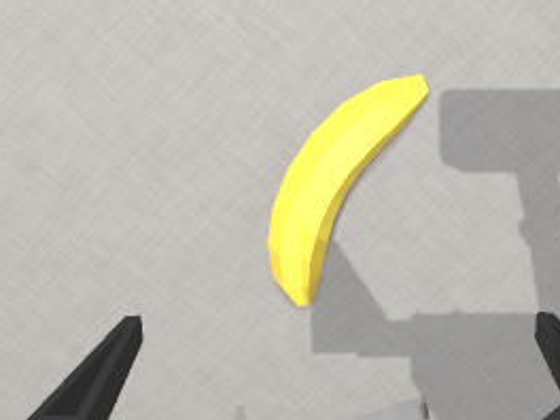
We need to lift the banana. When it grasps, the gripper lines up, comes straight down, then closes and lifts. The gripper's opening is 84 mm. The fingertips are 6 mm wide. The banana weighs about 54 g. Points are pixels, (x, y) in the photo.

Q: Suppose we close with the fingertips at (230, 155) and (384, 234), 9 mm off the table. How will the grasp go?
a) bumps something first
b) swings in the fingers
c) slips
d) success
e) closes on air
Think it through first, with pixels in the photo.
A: Way in: clear.
The fingers overlap it by 16 mm from their tips.
Width at the pads: 29 mm
Once gripped, the pads press on it about 5° from head-on.
Weight: about 54 g
Center of mass: (327, 186), 10 mm horizontally from the middle of where it's gripped
The pads can hold that.
Answer: d
